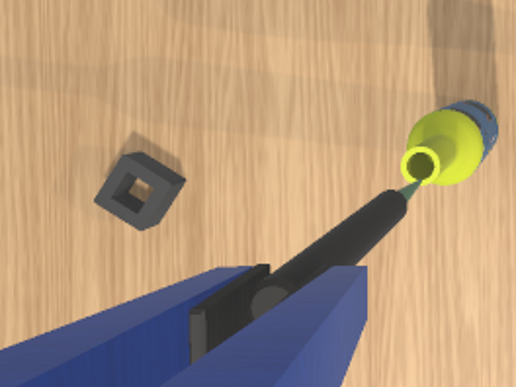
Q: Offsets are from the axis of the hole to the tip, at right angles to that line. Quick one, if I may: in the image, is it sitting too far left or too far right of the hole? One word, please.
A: right
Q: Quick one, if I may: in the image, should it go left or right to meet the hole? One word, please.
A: left
